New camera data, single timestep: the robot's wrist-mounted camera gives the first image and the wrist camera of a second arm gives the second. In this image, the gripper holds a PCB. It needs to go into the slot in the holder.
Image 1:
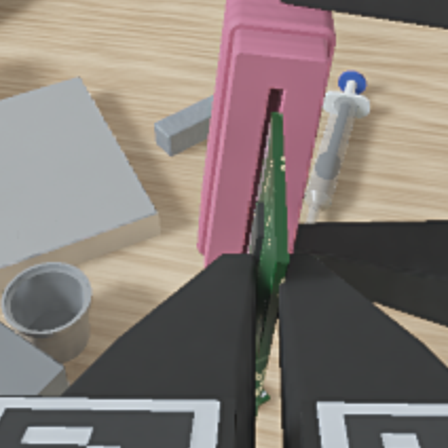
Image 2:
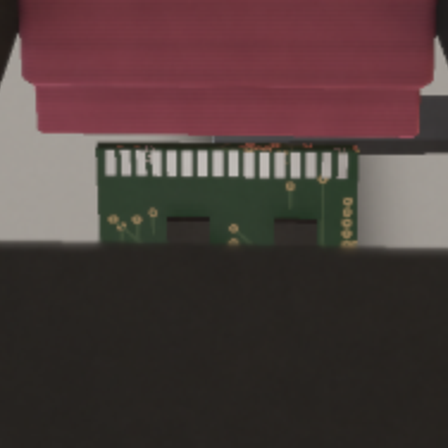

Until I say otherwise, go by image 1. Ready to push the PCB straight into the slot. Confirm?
Yes. It's lined up and straight, so guide it straight in.
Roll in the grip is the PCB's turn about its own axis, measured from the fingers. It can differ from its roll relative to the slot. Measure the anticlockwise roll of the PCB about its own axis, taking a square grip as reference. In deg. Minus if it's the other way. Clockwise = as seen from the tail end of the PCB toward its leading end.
-9
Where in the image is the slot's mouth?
(261, 179)
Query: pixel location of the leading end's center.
(261, 201)
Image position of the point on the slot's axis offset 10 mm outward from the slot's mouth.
(261, 219)
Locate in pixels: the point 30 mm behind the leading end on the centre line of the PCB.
(262, 346)
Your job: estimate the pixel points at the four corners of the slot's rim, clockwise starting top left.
(269, 89), (283, 91), (253, 259), (241, 257)
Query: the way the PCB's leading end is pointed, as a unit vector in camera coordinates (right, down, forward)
[0.07, -0.54, 0.84]
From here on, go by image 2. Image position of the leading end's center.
(225, 145)
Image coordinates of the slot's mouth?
(225, 106)
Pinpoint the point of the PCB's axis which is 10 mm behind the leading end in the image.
(226, 213)
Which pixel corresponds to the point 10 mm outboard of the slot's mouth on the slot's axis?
(226, 176)
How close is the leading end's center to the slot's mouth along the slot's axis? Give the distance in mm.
6 mm
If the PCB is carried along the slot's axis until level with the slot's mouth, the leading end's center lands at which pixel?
(225, 106)
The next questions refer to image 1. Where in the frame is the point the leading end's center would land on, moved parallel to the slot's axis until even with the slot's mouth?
(261, 179)
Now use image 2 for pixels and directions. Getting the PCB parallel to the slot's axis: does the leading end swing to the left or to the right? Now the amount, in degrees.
0°
